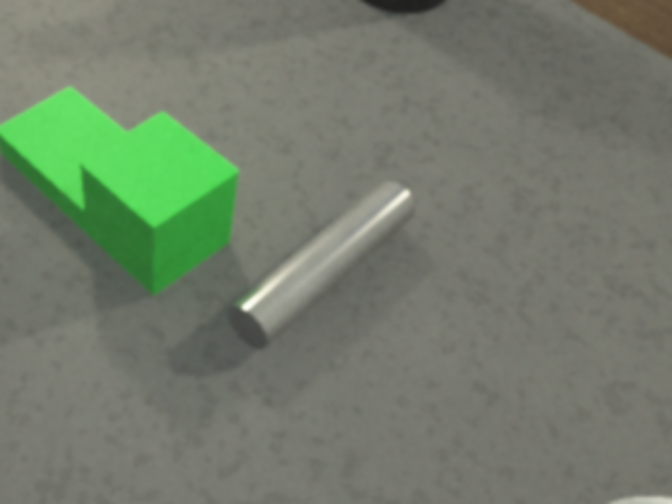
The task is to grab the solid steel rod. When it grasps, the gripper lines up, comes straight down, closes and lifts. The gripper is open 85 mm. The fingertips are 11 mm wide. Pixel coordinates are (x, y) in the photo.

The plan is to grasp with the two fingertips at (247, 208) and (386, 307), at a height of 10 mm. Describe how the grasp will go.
It's held firmly, and lifts cleanly.
